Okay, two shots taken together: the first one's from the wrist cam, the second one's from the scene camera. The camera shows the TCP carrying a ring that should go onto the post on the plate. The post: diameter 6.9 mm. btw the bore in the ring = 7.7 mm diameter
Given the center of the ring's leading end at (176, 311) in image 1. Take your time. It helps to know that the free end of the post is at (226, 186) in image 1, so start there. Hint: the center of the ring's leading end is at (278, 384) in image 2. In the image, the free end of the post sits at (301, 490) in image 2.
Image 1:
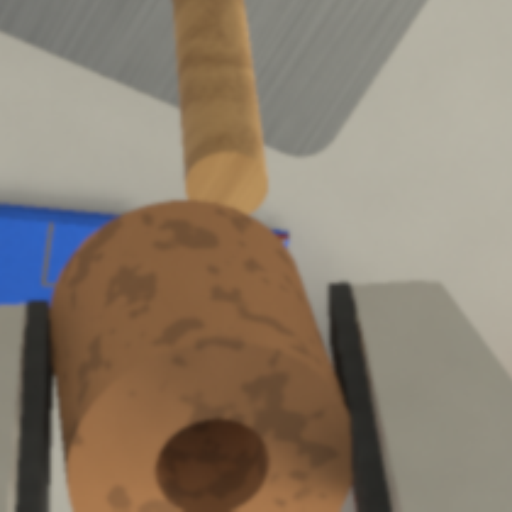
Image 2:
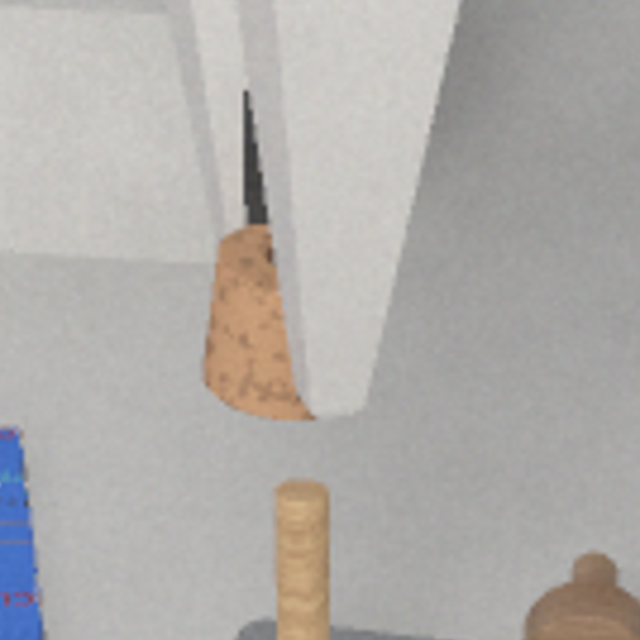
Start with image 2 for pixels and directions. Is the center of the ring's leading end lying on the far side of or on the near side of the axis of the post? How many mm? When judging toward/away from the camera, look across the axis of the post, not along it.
Far side, 4 mm

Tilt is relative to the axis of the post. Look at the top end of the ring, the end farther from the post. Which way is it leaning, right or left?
Right

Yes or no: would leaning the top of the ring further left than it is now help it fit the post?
yes

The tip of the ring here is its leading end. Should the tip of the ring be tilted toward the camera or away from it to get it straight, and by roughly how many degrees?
Toward the camera, 3.9°

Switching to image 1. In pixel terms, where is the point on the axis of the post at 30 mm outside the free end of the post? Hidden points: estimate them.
(254, 459)

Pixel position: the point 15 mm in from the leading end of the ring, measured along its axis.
(205, 438)

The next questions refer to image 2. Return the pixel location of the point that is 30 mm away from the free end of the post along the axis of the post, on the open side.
(300, 273)

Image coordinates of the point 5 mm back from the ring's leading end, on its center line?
(283, 349)

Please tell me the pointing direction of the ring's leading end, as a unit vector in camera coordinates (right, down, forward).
[-0.08, 0.91, 0.42]

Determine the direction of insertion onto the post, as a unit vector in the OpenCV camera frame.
[0.04, 0.94, 0.34]

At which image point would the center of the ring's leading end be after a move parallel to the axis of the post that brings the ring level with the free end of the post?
(279, 477)

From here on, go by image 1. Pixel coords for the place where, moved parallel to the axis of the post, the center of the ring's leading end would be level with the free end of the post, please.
(170, 205)

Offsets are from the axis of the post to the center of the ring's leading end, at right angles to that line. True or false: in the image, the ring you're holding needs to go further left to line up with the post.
False

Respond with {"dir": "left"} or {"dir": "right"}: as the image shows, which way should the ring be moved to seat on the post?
{"dir": "right"}
